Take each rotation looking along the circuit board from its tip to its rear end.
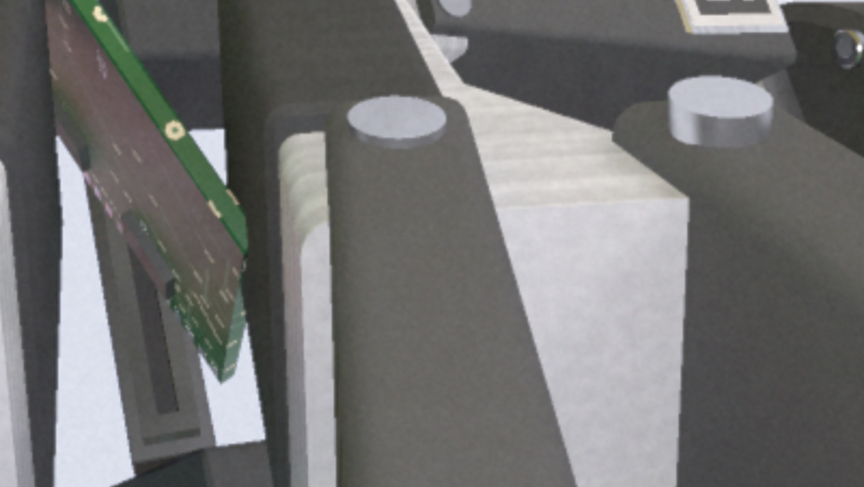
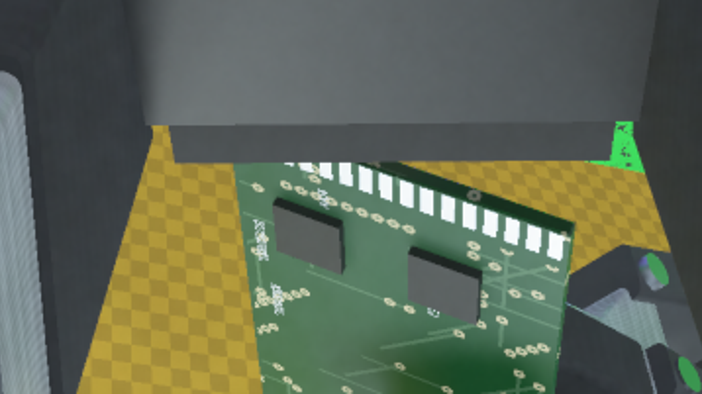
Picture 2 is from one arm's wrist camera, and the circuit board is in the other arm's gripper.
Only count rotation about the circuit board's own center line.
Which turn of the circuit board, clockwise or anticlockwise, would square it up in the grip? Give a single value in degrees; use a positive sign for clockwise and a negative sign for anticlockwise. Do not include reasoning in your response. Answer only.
-30

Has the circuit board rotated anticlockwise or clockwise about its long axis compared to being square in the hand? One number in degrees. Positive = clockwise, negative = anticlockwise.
30
